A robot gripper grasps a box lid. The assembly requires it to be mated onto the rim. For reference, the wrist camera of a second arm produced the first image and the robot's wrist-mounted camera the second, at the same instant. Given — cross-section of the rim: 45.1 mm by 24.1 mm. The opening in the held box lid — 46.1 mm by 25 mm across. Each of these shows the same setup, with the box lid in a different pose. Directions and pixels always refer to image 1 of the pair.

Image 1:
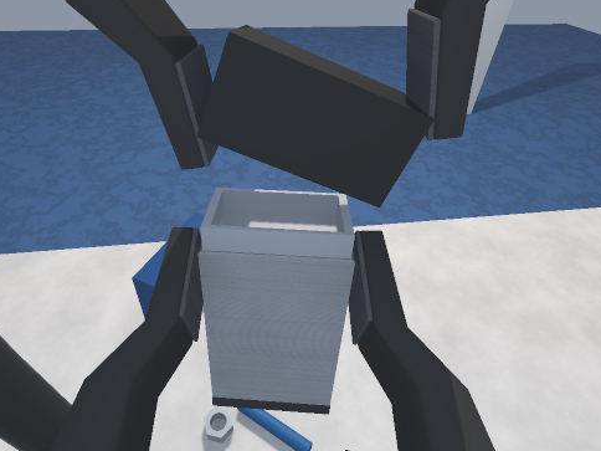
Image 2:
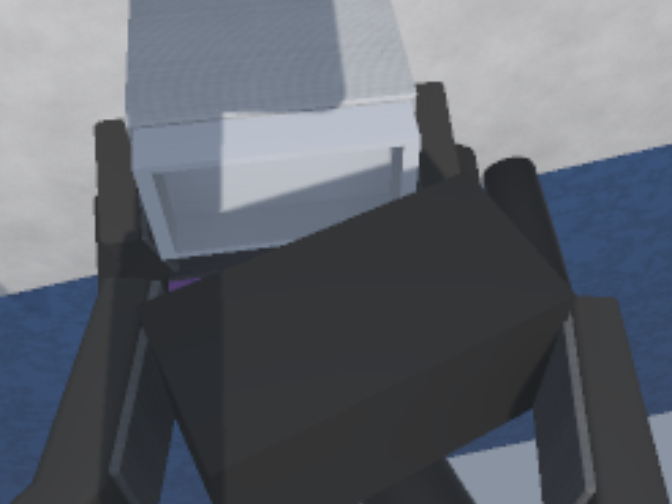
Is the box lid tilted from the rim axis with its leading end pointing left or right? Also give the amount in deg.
20° left
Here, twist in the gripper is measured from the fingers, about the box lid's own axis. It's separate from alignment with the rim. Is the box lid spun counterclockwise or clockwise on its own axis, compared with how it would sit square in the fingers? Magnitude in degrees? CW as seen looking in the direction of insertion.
1° counterclockwise
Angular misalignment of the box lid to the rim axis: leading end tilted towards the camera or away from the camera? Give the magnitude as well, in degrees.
3° towards
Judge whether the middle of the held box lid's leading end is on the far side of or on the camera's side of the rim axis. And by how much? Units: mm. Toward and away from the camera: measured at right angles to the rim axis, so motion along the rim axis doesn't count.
0.5 mm to the far side
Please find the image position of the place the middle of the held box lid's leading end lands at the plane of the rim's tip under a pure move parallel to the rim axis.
(288, 208)

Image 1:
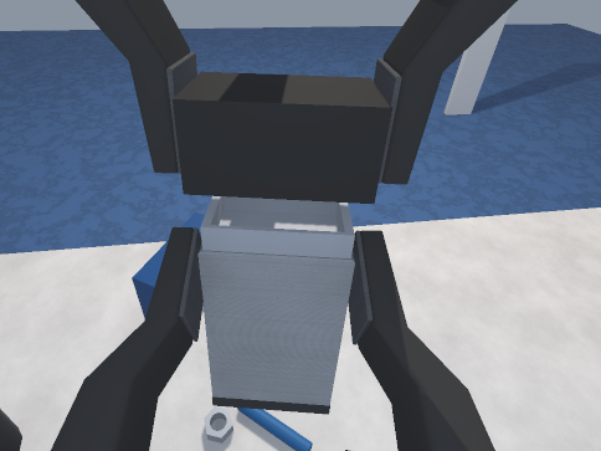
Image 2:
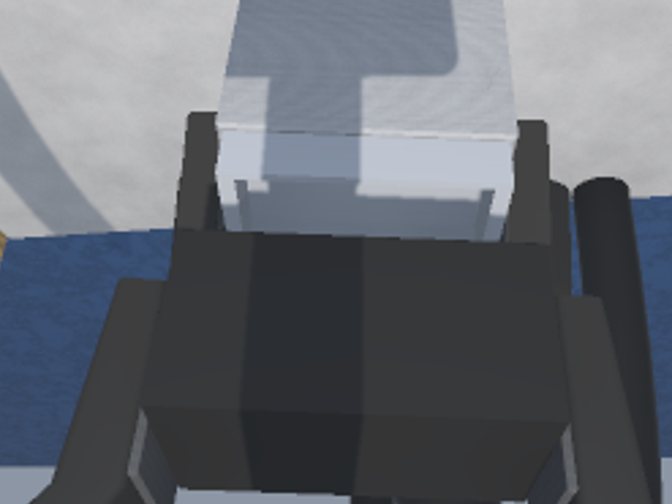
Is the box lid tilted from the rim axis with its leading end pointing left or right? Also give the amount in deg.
0°
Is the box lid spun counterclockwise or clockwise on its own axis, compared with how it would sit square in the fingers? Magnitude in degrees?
0°
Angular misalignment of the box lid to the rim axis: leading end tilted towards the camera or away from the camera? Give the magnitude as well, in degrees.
0°
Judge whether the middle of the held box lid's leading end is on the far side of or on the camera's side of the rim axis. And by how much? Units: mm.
0.0 mm
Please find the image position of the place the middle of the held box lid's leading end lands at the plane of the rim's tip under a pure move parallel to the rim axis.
(278, 209)
